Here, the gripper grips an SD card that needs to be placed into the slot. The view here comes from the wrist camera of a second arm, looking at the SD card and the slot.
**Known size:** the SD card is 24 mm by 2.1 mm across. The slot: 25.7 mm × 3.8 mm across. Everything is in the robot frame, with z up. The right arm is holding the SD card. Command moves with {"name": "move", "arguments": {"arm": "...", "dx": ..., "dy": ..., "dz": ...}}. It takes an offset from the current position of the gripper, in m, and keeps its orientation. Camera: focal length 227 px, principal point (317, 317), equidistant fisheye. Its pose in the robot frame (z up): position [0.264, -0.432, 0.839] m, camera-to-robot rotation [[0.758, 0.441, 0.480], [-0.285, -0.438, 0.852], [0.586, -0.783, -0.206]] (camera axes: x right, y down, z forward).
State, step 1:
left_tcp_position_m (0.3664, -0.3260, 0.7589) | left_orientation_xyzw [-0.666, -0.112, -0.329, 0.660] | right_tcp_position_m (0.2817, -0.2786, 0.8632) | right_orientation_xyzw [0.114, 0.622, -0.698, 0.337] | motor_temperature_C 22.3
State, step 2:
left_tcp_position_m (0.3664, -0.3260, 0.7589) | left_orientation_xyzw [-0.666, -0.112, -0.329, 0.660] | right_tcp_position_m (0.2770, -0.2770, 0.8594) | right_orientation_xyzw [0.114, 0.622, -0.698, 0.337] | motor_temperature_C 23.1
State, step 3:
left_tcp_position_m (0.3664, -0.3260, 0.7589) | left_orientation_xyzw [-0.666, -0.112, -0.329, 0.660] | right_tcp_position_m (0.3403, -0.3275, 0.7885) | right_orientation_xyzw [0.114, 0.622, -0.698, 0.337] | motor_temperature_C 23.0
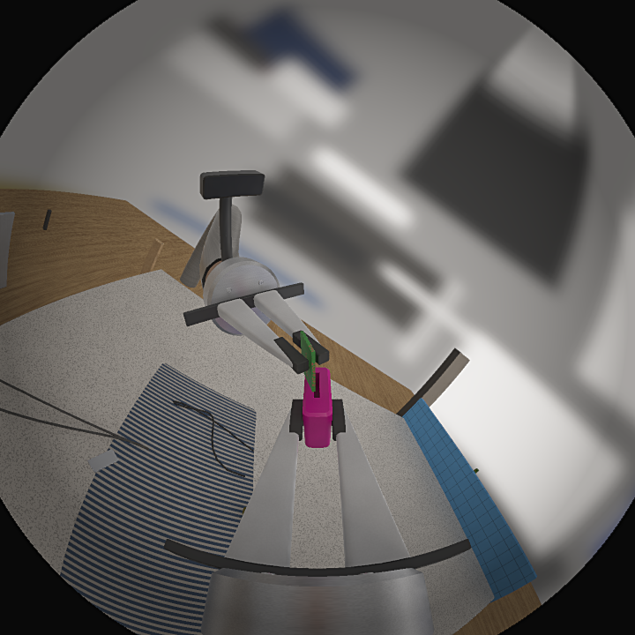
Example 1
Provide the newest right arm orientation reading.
[0.114, 0.622, -0.698, 0.337]
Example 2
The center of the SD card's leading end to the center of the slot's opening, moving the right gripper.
{"name": "move", "arguments": {"arm": "right", "dx": 0.0087, "dy": 0.0010, "dz": -0.0013}}
